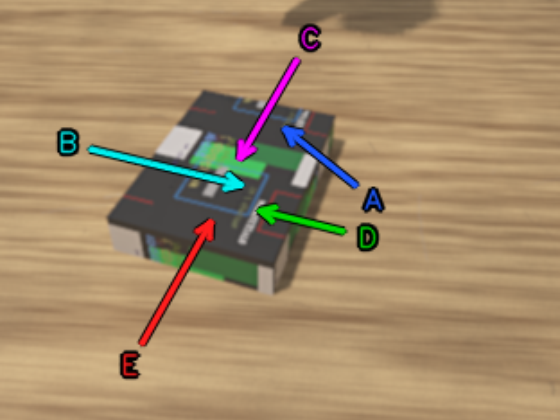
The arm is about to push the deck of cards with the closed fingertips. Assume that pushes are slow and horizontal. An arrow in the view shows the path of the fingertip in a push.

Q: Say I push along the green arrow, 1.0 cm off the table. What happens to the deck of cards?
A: It slides, and turns clockwise by about 10° (seen from above).
